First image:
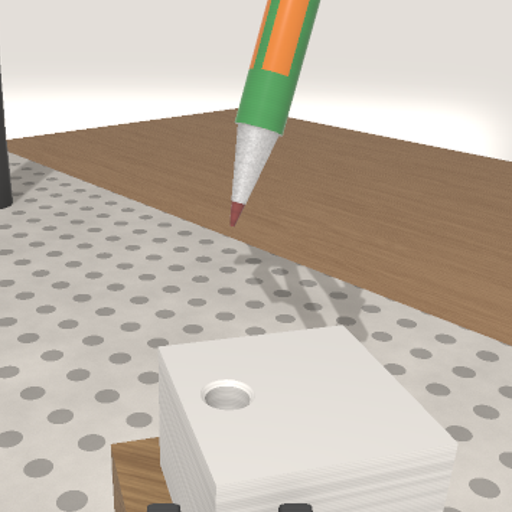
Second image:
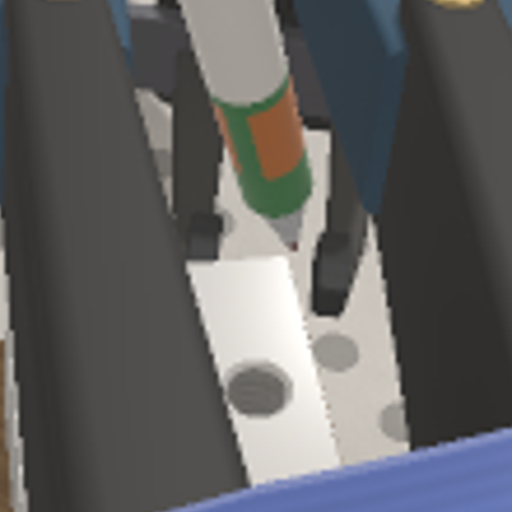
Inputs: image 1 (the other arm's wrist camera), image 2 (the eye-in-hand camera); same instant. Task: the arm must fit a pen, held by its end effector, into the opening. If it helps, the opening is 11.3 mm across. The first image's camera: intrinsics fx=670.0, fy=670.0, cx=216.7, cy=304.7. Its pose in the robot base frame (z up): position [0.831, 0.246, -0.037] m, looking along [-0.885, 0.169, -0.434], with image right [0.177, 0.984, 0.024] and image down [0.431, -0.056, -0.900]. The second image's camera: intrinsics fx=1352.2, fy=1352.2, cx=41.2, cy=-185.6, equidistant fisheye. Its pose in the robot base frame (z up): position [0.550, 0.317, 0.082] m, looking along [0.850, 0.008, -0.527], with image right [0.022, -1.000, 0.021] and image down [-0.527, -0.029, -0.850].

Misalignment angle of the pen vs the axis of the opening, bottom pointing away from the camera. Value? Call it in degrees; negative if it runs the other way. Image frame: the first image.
-16

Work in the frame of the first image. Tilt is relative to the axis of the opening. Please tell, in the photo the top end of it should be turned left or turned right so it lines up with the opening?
left

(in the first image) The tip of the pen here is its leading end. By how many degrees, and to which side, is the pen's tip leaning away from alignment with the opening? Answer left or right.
13 degrees, left

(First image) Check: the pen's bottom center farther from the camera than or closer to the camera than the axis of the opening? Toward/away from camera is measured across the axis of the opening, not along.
farther
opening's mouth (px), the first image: [227, 394]
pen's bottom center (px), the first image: [231, 226]
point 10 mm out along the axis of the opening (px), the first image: [228, 359]
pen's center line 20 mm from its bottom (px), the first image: [256, 137]
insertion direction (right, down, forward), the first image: [-0.02, 0.90, 0.43]
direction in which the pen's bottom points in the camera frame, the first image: [-0.26, 0.95, 0.17]
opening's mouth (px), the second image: [257, 389]
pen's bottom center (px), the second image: [294, 249]
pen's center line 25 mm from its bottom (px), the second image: [274, 175]
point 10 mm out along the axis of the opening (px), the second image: [264, 358]
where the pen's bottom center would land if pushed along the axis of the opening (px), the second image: [258, 397]
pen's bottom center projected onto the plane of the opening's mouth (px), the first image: [226, 390]
